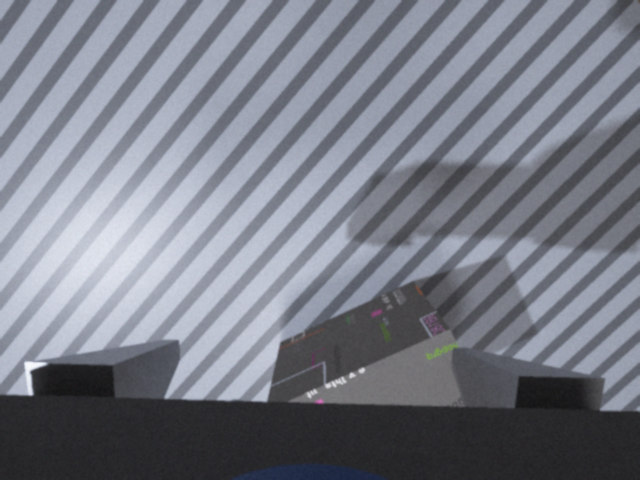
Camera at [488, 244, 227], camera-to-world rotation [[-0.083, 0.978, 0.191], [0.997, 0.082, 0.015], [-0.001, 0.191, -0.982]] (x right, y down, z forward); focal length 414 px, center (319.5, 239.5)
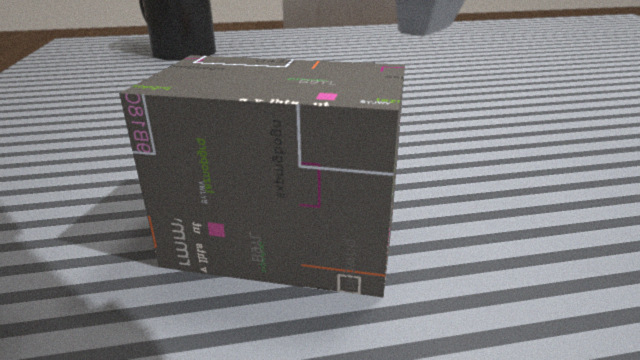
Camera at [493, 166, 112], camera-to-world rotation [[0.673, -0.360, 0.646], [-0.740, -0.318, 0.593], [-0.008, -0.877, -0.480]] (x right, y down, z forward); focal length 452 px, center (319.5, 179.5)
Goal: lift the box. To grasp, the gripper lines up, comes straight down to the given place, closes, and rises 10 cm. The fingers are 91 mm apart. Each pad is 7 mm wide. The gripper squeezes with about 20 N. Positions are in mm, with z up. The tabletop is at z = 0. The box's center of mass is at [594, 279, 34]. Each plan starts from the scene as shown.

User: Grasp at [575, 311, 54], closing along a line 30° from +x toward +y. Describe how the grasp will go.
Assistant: It's held firmly, and lifts cleanly.

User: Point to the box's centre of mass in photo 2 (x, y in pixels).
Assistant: [280, 167]

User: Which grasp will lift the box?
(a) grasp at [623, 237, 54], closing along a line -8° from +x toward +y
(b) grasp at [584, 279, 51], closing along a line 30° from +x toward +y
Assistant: (b)

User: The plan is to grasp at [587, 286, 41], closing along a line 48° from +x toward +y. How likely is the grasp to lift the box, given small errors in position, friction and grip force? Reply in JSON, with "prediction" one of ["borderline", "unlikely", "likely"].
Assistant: {"prediction": "likely"}

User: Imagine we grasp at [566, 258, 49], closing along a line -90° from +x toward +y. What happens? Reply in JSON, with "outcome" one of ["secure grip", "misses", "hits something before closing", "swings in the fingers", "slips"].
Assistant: {"outcome": "hits something before closing"}

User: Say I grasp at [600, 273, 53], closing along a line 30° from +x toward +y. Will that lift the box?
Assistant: Yes
